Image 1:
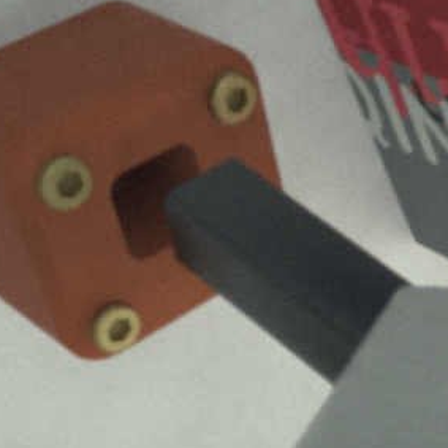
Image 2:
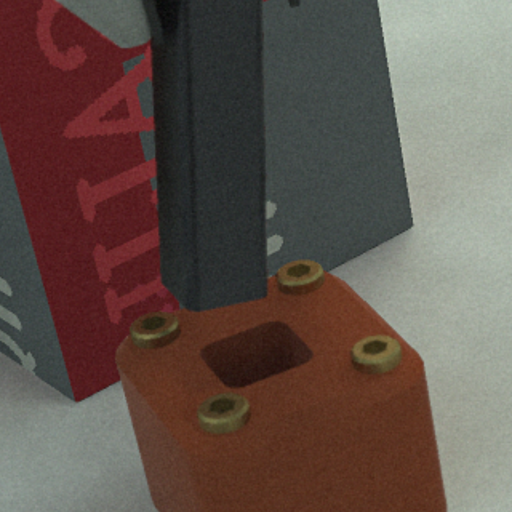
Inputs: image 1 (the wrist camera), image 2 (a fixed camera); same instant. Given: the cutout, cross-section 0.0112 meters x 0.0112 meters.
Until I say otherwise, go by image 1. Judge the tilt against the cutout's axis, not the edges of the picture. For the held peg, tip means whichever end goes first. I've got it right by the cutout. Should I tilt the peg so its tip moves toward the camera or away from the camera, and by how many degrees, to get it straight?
Tip away from the camera, 8°

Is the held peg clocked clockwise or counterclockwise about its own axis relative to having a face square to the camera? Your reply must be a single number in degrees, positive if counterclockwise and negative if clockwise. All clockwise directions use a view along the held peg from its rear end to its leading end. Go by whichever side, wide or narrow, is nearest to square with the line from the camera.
-31

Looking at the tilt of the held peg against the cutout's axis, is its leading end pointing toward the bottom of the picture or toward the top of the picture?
Up

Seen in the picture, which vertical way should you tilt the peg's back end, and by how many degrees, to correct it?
Up, 6°

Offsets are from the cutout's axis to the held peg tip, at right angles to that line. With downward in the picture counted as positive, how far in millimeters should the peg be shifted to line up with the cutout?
+2 mm

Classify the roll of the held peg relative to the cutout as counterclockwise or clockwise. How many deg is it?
Counterclockwise, 2°

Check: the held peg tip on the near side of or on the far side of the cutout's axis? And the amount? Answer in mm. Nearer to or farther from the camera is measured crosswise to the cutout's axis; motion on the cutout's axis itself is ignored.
Near side, 3 mm
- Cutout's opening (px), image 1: (161, 202)
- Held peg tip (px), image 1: (207, 210)
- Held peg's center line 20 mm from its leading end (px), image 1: (333, 305)
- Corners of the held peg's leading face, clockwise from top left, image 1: (161, 196), (238, 152), (250, 223), (177, 267)
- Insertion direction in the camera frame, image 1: [-0.70, -0.40, 0.60]
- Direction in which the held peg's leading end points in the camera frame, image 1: [-0.71, -0.52, 0.47]
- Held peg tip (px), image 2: (214, 287)
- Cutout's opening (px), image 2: (256, 353)
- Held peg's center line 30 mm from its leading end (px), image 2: (206, 38)
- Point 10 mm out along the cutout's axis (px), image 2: (240, 281)
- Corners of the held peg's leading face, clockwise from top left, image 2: (156, 278), (236, 262), (272, 296), (190, 313)
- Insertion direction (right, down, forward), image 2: [0.08, 0.83, 0.56]
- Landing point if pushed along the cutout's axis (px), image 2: (231, 364)
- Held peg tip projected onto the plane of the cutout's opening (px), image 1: (151, 178)
